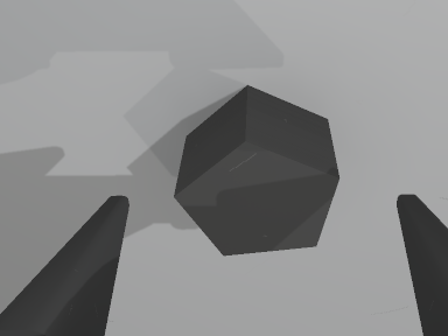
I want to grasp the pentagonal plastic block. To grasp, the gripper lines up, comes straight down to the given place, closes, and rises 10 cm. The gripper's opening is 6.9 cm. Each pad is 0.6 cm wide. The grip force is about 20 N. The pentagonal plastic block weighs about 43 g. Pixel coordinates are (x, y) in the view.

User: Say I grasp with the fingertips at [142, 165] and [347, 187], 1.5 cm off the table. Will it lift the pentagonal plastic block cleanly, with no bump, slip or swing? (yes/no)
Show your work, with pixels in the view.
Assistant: Way in: clear.
The fingers overlap it by 1.3 cm from their tips.
Width at the pads: 4.7 cm
Once gripped, the pads press on it head-on.
Weight: about 43 g
Center of mass: [259, 173], 0.4 cm horizontally from the middle of where it's gripped
The pads can hold that.
Answer: yes
